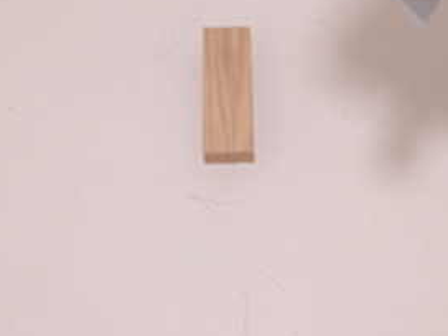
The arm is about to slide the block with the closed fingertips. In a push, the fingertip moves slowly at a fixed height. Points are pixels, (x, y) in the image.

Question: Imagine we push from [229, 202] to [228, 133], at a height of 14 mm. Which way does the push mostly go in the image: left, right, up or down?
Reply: up

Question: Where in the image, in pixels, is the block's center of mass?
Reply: [228, 93]

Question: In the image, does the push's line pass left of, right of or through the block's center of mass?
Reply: Through it

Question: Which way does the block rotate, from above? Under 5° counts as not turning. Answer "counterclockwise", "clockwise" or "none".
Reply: none
